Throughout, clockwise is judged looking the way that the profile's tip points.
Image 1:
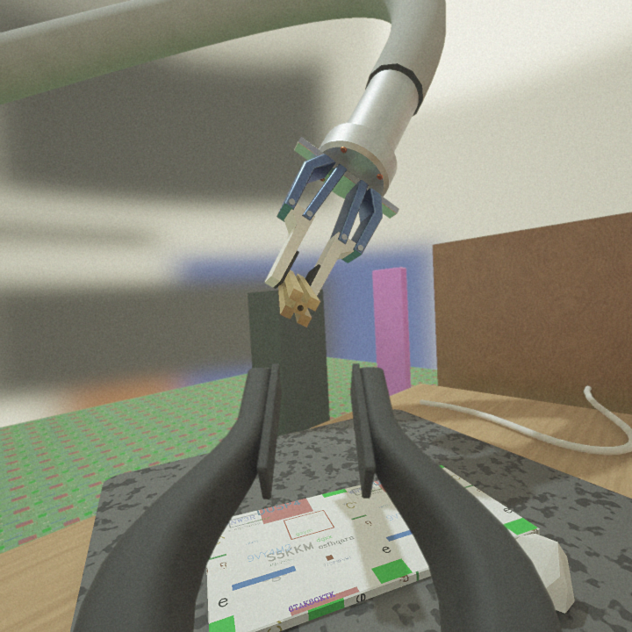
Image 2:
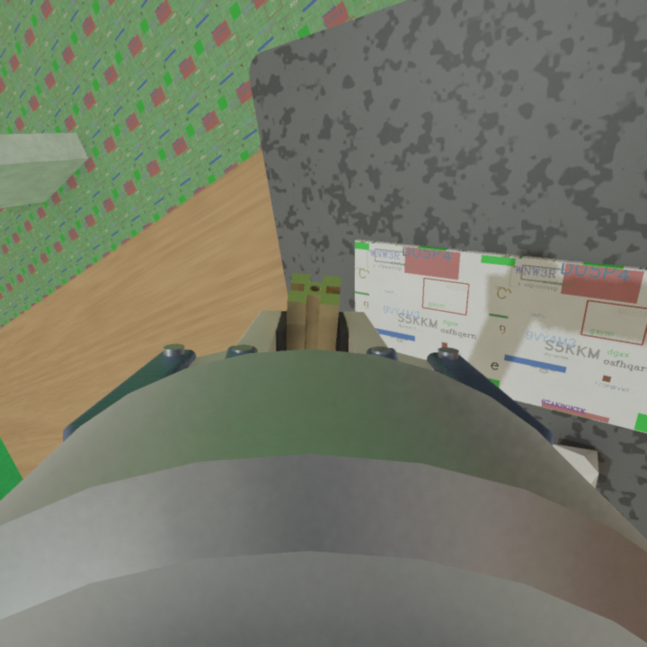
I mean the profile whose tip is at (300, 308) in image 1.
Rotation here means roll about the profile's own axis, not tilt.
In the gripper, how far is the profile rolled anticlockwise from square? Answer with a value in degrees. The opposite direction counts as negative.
-4
